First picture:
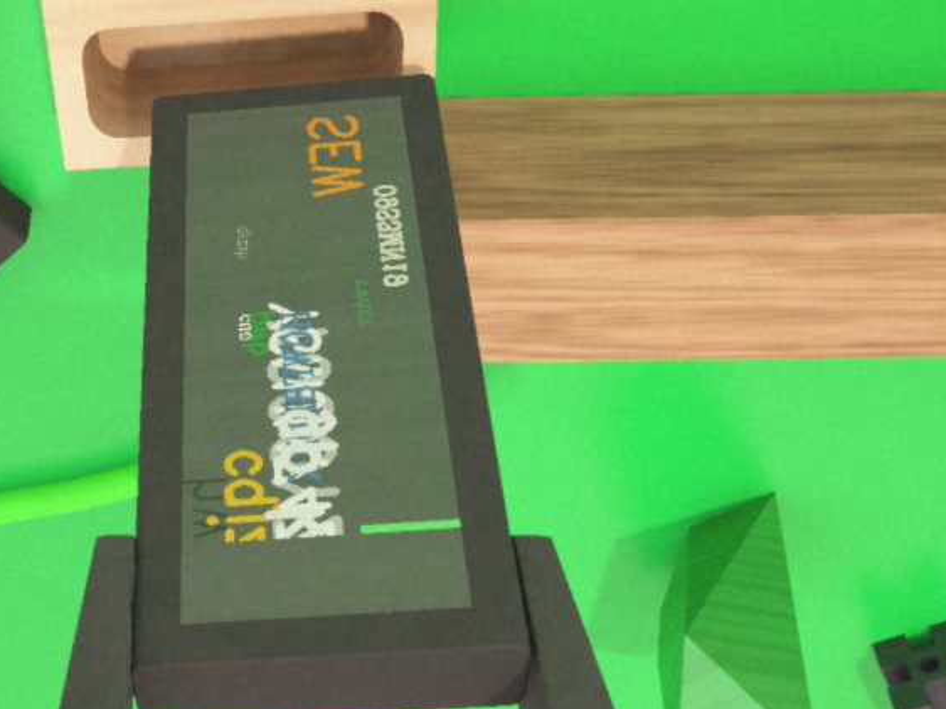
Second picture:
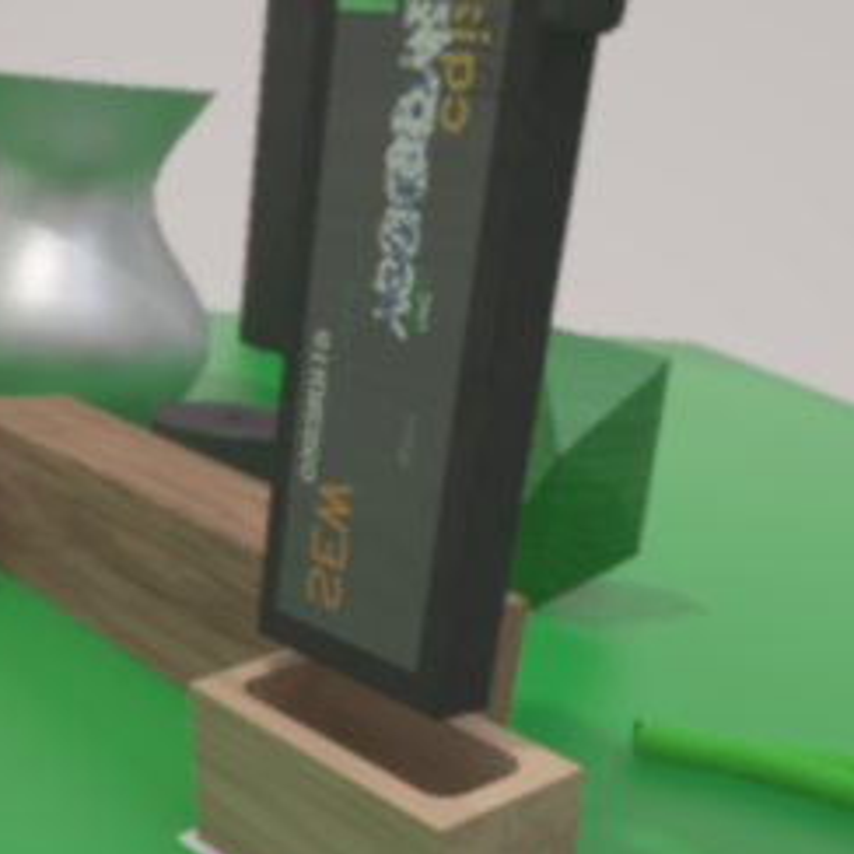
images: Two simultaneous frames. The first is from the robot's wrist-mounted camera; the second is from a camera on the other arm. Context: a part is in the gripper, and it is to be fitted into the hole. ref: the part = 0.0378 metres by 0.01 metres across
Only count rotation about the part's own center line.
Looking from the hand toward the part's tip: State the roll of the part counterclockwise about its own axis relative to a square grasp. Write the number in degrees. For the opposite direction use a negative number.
+6
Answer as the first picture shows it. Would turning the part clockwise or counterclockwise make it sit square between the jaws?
clockwise
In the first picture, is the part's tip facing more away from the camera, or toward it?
away
